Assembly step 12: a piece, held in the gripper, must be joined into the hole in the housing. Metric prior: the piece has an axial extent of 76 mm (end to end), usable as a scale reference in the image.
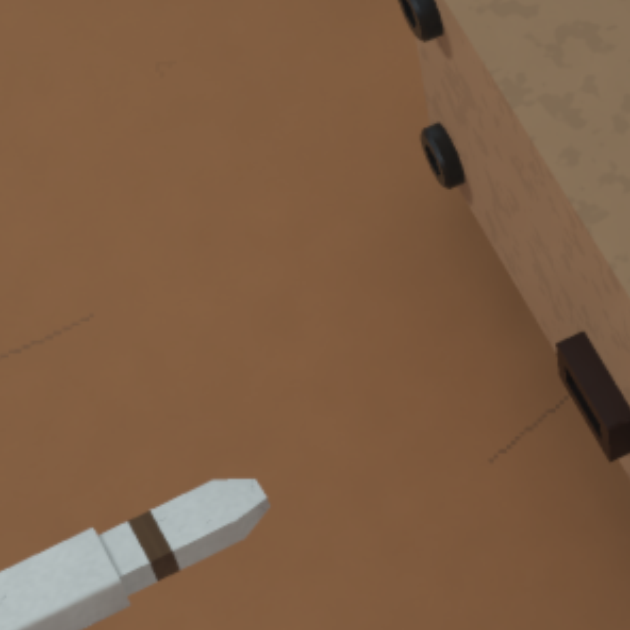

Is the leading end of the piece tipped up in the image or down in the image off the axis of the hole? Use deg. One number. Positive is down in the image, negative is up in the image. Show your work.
Leading end at [262, 492]
20 mm back along its center line: [55, 593]
If it were straight, that would be at [53, 588]
The difference has a component of 5.7 px down in the image
At about 11.51 px/mm, that's 5.7 / 11.51 = 0.5 mm
Its back end leans asin(0.5 / 20) = 1° that way, so its leading end points up in the image
So: -1
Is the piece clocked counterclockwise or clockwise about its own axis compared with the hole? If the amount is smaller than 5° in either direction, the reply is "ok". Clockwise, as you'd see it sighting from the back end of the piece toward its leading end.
counterclockwise
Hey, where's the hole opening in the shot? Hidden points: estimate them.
[583, 402]
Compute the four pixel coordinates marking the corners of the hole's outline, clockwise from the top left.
[564, 365], [600, 424], [601, 440], [566, 381]
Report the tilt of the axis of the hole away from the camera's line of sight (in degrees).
79
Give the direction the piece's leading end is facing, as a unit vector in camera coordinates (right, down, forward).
[0.89, -0.41, 0.22]
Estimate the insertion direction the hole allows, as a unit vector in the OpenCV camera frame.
[0.90, -0.39, 0.18]
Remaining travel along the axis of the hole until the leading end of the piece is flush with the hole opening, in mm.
29.7 mm
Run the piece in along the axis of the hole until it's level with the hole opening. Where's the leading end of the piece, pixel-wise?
[561, 356]
